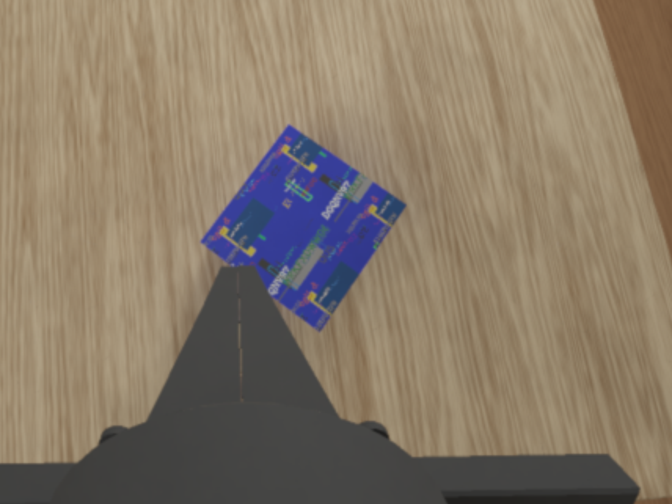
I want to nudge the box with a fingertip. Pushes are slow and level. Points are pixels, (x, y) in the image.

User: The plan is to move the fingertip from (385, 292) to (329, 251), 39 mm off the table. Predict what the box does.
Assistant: It slides along with almost no turn.
